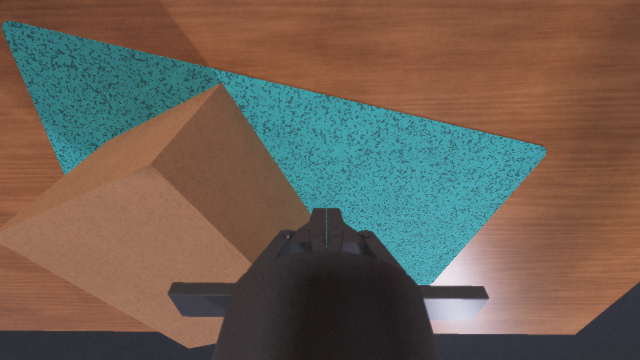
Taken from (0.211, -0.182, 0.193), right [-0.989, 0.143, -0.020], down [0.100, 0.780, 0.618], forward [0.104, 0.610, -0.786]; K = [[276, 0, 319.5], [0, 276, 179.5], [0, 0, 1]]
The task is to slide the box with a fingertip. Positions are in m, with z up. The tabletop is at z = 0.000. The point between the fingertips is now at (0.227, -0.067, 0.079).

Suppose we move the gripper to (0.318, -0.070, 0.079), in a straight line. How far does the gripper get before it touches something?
About 0.022 m
